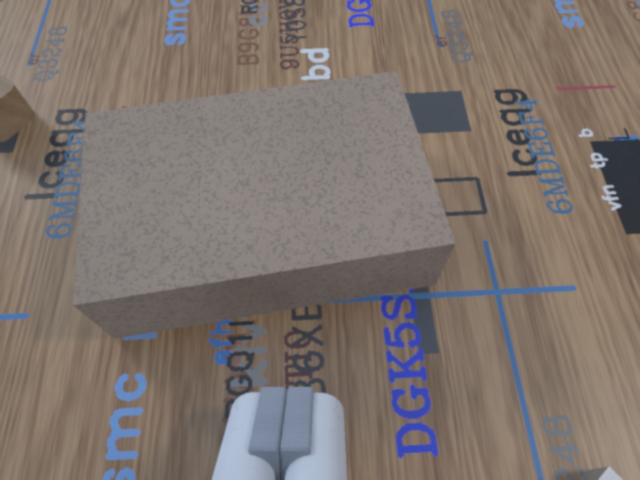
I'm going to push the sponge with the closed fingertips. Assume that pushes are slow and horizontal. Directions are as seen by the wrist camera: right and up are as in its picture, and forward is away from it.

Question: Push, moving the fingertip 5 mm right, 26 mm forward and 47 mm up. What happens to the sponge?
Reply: It slides, and turns counterclockwise by about 10° (seen from above).

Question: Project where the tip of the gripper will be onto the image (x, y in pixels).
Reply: (310, 227)

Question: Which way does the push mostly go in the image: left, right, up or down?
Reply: up

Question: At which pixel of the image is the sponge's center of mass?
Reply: (261, 199)

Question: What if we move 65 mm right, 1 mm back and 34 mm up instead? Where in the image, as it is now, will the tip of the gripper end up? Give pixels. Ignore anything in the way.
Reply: (544, 277)
